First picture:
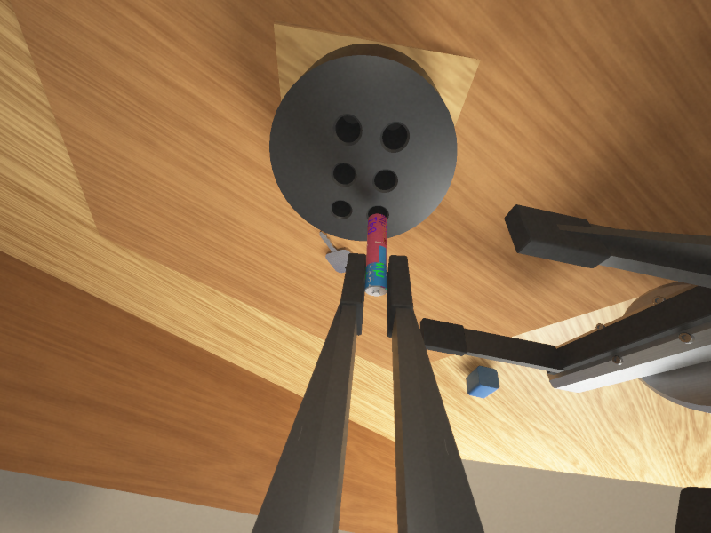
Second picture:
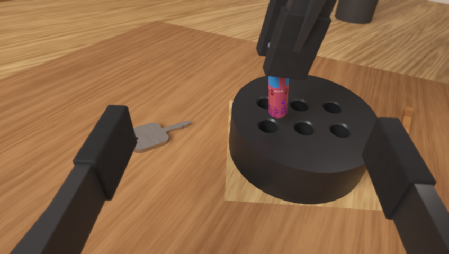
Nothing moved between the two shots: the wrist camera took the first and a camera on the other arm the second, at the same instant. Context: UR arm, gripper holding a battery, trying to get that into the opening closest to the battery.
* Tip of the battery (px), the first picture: (377, 220)
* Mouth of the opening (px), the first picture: (377, 215)
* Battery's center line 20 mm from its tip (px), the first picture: (376, 249)
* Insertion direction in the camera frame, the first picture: [0.07, -0.75, 0.66]
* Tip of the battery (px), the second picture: (277, 112)
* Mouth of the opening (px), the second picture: (268, 125)
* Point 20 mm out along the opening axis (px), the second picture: (273, 99)
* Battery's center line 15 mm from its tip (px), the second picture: (278, 91)
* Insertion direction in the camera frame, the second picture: [-0.05, 0.72, 0.69]
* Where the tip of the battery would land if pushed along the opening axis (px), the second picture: (275, 124)
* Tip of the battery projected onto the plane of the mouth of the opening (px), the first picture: (377, 209)
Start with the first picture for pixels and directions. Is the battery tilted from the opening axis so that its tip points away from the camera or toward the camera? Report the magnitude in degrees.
9° toward
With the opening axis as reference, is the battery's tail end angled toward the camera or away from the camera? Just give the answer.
Away
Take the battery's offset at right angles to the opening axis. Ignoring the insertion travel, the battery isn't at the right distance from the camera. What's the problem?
It's too close to the camera.
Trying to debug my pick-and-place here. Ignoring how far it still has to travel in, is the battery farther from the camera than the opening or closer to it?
Closer
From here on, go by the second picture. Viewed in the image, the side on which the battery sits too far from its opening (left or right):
Right
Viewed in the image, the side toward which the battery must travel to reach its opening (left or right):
Left
